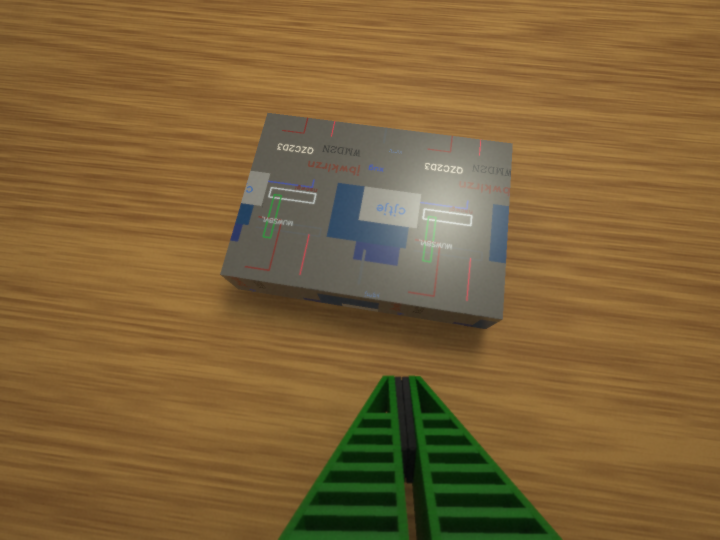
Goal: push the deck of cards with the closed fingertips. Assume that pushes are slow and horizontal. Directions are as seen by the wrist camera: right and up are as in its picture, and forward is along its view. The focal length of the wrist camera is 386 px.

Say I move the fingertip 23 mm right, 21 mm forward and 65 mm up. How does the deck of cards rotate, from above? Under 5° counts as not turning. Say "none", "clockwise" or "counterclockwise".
counterclockwise

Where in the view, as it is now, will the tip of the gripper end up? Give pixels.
(455, 204)

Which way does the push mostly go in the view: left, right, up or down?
up

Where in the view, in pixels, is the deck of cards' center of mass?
(373, 217)

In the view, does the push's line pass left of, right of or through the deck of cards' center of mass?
Right of it
